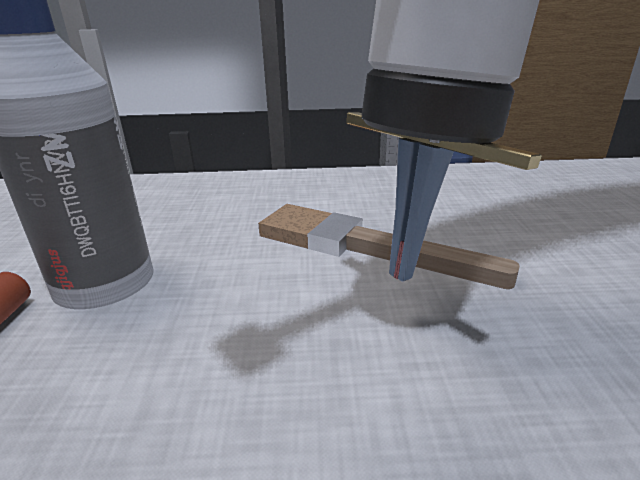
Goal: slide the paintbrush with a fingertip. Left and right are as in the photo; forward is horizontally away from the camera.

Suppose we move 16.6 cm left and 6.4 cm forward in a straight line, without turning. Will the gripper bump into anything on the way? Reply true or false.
true
